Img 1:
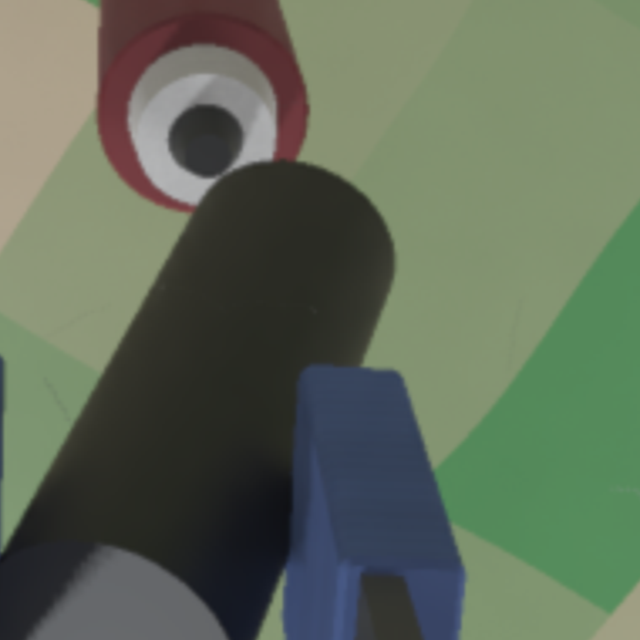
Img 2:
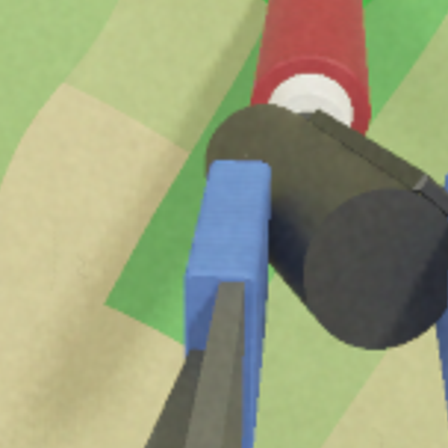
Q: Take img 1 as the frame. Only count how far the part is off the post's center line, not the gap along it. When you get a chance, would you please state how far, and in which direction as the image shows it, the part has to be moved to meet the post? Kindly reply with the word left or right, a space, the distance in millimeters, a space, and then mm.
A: left 6.2 mm
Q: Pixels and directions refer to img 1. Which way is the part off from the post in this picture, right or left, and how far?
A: Right, 6.2 mm
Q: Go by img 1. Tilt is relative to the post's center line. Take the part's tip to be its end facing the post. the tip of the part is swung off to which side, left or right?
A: right
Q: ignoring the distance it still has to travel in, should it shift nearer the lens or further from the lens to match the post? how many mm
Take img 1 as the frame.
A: nearer the lens, 4.9 mm
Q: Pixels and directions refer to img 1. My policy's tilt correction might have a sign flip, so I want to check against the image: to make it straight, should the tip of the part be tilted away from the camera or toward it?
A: The tip should be tilted away from the camera.
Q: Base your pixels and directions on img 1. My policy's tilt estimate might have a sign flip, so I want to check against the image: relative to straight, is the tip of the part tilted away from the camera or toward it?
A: The tip is tilted toward the camera.
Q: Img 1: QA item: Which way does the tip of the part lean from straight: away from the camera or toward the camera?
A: The tip leans 7° toward the camera.
